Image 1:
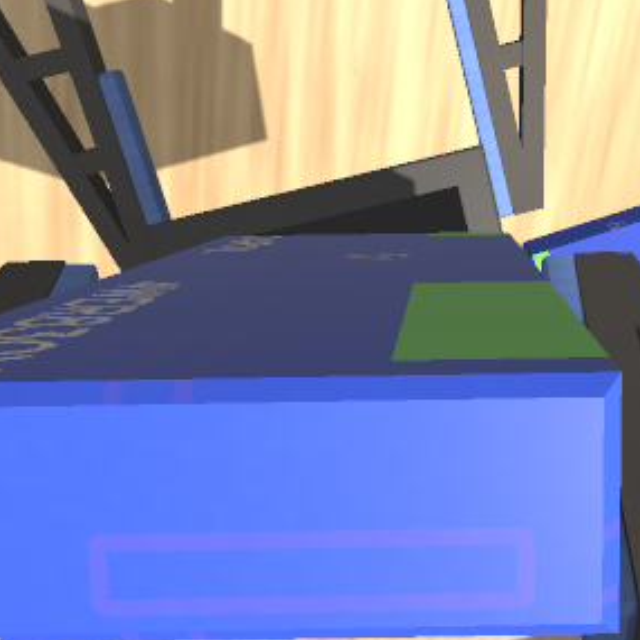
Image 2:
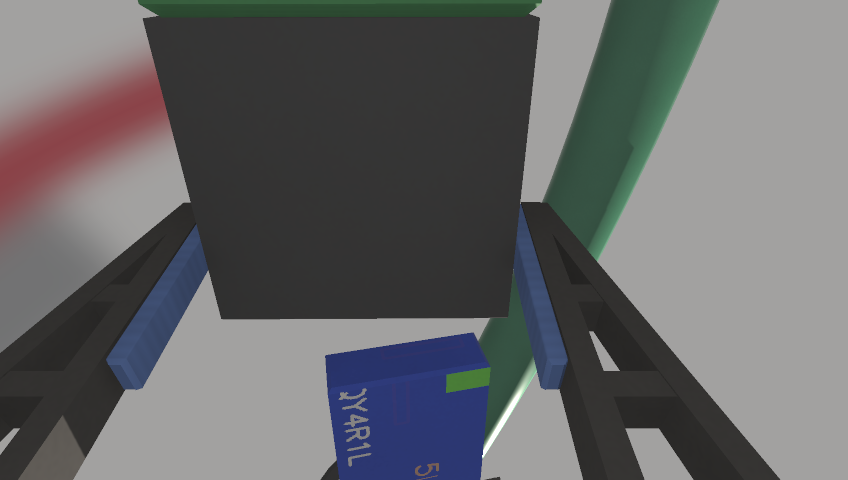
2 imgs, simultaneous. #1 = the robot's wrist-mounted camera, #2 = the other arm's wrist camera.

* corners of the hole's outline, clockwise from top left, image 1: (186, 251), (457, 185), (485, 301), (218, 364)
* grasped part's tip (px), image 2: (406, 358)
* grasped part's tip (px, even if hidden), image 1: (368, 281)
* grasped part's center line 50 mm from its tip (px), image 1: (310, 369)
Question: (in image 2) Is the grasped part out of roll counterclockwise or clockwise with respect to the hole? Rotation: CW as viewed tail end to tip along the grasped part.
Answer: clockwise
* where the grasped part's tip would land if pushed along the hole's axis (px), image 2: (404, 278)
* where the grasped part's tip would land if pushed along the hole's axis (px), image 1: (379, 264)
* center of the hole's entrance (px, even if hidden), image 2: (371, 278)
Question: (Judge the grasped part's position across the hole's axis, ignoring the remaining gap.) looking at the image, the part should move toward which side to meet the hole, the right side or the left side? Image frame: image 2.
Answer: the left side
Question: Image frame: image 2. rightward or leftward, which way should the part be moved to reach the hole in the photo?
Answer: leftward
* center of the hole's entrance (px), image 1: (336, 276)
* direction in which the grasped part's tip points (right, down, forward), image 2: [0.00, -0.87, -0.49]
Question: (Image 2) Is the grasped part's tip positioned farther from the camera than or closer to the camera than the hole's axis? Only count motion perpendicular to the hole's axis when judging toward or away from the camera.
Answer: closer
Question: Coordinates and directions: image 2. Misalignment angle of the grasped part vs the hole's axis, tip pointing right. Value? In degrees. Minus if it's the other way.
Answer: 0
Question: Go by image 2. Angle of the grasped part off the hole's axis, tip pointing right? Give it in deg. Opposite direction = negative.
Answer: 0
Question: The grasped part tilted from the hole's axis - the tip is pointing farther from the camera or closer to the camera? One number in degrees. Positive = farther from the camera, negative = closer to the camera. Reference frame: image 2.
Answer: 0
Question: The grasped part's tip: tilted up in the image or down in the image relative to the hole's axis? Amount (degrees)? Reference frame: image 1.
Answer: 0 deg
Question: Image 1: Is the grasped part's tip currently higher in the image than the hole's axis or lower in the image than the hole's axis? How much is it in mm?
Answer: higher, 1.5 mm
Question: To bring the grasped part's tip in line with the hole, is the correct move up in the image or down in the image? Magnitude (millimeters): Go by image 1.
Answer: down, 1.5 mm
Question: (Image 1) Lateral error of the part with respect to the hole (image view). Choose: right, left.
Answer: Right
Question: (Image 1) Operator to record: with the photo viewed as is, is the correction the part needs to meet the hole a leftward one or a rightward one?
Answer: Leftward
